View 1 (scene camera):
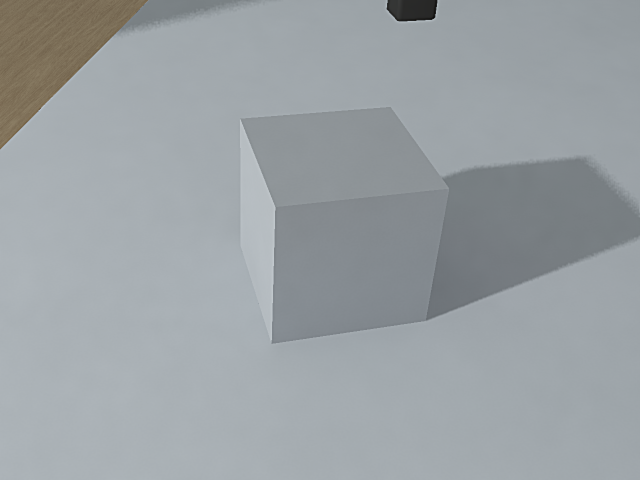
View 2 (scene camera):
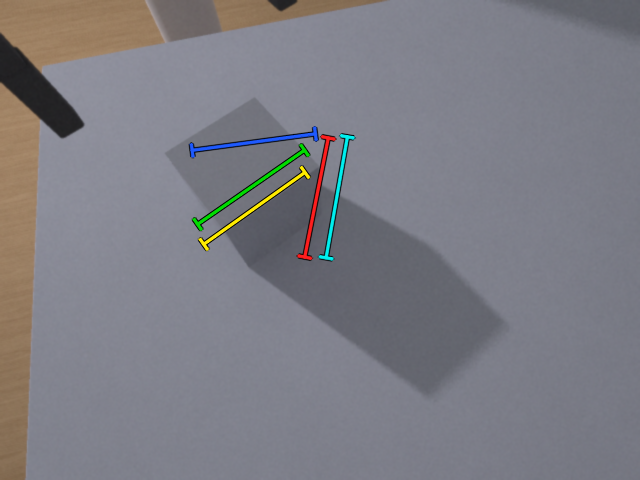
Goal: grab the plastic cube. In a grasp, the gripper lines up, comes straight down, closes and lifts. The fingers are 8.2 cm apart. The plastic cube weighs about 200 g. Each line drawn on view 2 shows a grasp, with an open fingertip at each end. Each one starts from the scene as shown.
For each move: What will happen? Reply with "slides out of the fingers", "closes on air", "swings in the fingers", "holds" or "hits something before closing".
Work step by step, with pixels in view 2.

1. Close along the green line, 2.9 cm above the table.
Open fingertips: (197, 224) and (304, 150)
Way in: clear.
The fingers overlap it by 3.2 cm from their tips.
Width at the pads: 6.0 cm
Once gripped, the pads press on it head-on.
Weight: about 200 g
Center of mass: (251, 187), 0.2 cm horizontally from the middle of where it's gripped
The pads can hold that.
Answer: holds

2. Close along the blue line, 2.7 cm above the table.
Open fingertips: (192, 150) and (315, 133)
Way in: clear.
The fingers overlap it by 3.4 cm from their tips.
They meet a corner or a slope.
That's too steep for friction to hold.
Answer: slides out of the fingers
